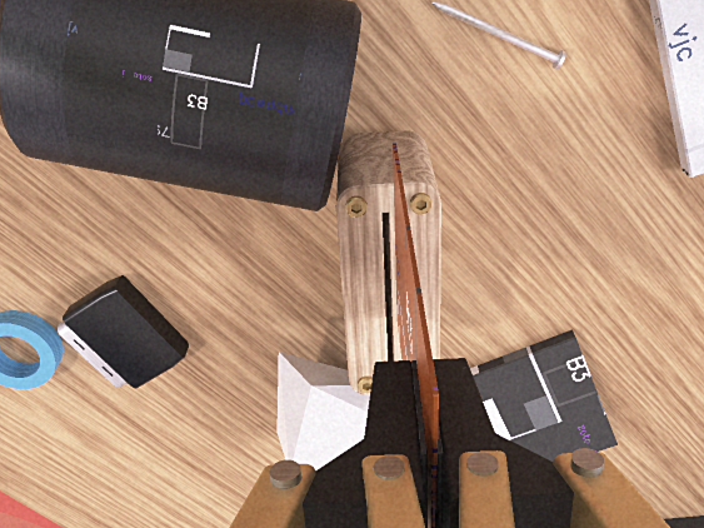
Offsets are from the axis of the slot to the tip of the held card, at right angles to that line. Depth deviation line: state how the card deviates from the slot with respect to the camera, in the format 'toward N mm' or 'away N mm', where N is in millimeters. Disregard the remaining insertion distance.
toward 21.8 mm

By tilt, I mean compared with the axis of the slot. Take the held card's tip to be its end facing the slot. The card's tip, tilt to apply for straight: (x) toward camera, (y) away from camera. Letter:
y

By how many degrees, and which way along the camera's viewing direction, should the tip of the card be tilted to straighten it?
5° away from the camera

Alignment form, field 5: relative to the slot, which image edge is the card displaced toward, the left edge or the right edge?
Right edge
